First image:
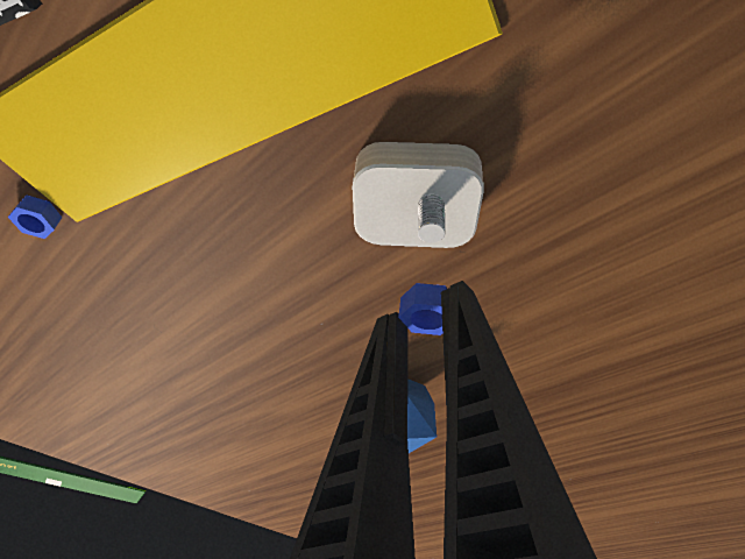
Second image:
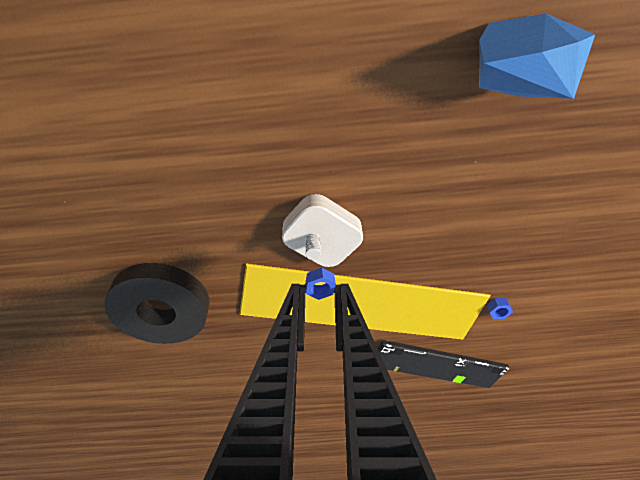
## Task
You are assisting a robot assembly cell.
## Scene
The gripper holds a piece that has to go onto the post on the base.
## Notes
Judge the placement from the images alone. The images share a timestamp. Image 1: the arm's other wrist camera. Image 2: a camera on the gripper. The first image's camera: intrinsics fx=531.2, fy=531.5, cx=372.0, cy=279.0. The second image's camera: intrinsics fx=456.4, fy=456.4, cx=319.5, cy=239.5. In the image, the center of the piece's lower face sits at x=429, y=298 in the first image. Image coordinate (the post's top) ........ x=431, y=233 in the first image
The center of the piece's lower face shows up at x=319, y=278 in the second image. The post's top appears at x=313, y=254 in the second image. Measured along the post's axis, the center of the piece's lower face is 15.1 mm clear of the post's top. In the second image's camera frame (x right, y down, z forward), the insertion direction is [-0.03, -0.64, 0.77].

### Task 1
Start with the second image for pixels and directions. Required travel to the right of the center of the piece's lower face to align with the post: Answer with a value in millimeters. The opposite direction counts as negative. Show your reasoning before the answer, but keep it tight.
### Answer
Leading end at x=319, y=278, post at x=313, y=254
Gap along the axis ≈ 15.1 mm
Pushed straight on, it lands at x=318, y=250
Its miss has a component of 5.3 px to the right
Scale that way ≈ 2.64 px/mm
Offset = 5.3 / 2.64 = 2.0 mm
=> -2.0
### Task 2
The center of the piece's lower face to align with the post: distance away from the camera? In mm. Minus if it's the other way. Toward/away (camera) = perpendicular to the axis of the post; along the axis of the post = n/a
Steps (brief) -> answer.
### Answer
The second image: leading end at x=319, y=278, post at x=313, y=254
The first image: leading end at x=429, y=298, post at x=431, y=233
Let g be the gap along the axis, d the offset away from the second image's camera, and s the offset to the right in the second image
s ≈ 2.0 mm
In the second image it looks 8.5 mm out along the axis: 0.66 g + 0.75 d - 0.01 s = 8.5
In the first image it looks 12.6 mm out along the axis: 0.7 g - 0.59 d + 0.41 s = 12.6
Solving: g = 15.2 mm, d = -2.0 mm
=> 2.0
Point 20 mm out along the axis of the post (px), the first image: x=431, y=309
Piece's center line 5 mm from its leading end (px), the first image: x=427, y=319
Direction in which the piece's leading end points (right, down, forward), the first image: [0.13, -0.77, 0.62]
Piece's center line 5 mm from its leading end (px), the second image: x=320, y=288
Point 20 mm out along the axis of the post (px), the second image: x=314, y=292
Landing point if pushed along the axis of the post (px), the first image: x=429, y=243
